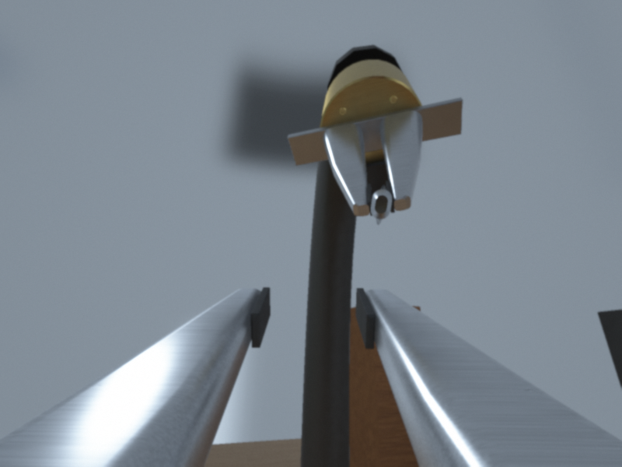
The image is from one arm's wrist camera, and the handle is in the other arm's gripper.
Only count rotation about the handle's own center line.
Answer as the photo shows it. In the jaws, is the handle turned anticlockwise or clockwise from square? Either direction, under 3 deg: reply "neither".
Clockwise
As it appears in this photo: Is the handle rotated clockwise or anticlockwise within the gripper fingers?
Clockwise
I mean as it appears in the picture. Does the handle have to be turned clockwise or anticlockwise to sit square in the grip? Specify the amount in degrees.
Anticlockwise, 16 deg
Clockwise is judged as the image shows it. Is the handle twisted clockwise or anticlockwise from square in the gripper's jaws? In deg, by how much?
Clockwise, 16 deg
